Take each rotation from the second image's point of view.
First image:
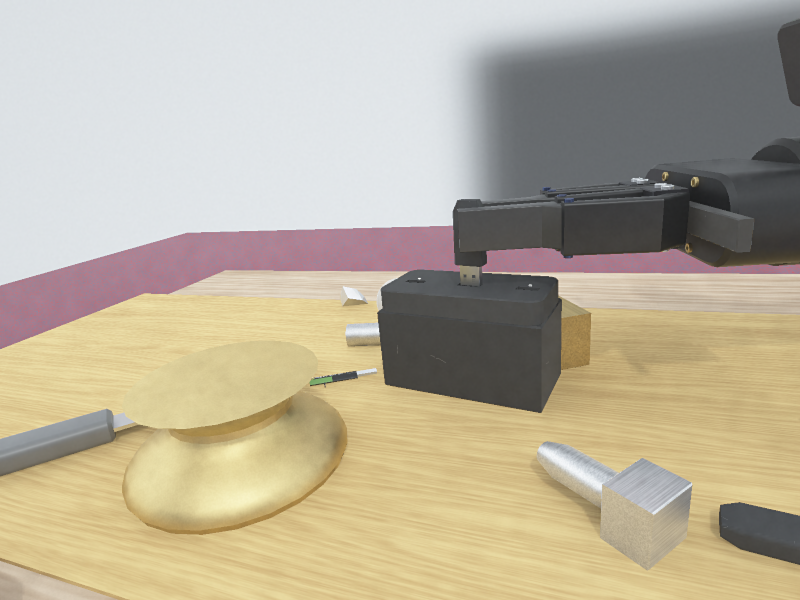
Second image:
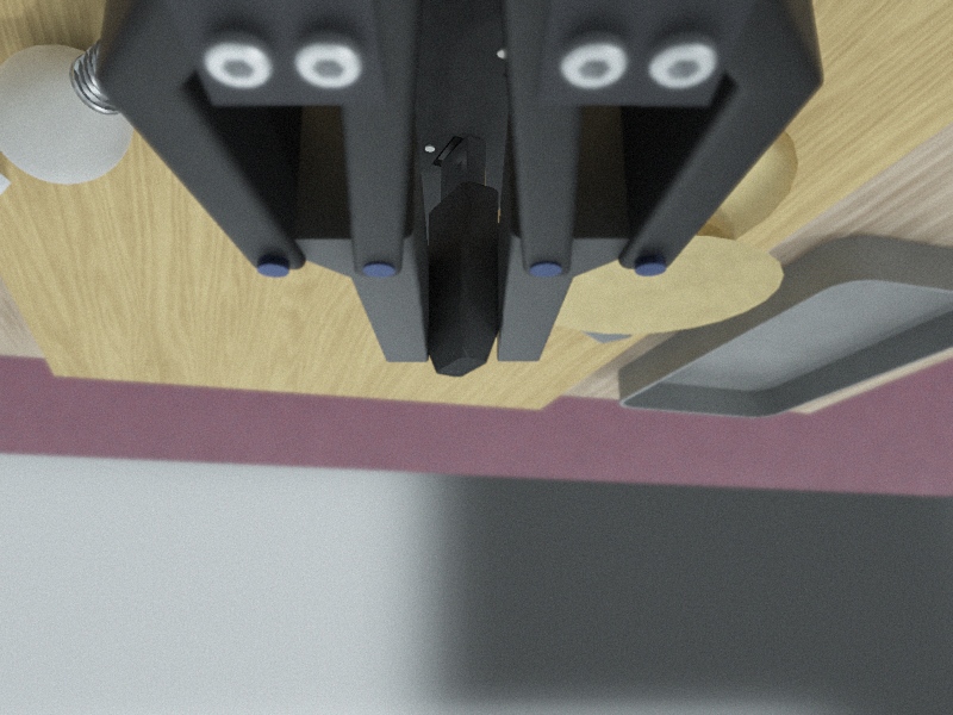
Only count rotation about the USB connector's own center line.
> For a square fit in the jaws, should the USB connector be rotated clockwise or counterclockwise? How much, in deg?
Counterclockwise, 28°
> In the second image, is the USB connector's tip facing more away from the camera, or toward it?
Away
